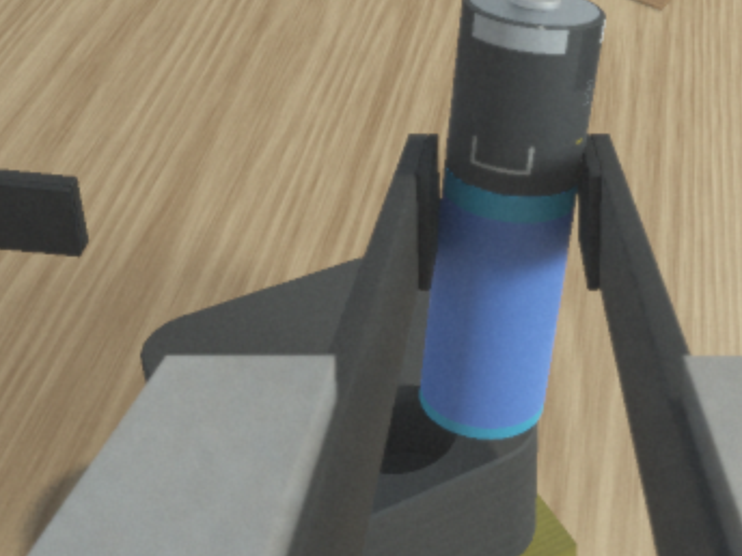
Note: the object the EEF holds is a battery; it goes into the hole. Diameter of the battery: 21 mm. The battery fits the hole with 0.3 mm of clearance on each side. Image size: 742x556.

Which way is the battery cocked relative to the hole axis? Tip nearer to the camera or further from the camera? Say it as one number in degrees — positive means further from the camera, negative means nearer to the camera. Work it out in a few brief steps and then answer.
If it were straight, the battery would be seen about 46° from end-on
It's seen about 53° from end-on
Its back end leans 53 - 46 = 7° further from the camera, so its tip points nearer to the camera
Final answer: -7
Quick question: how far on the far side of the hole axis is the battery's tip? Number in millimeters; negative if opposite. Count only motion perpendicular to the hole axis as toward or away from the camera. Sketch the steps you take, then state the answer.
Tip at [481, 399], hole at [397, 427]
Gap along the axis ≈ 11.1 mm
Pushed straight in, it lands at [481, 447]
Its miss has a component of 25.0 px nearer to the camera
Scale that way ≈ 4.22 px/mm
Offset = 25.0 / 4.22 = 5.9 mm
Final answer: -5.9
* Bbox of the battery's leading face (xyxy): [419, 363, 542, 440]
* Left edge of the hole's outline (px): [336, 430]
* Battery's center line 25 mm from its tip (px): [498, 272]
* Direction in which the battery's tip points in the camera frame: [-0.12, 0.92, 0.38]
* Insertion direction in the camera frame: [0.00, 0.87, 0.50]
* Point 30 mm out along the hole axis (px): [389, 293]
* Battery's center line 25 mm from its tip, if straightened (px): [479, 282]
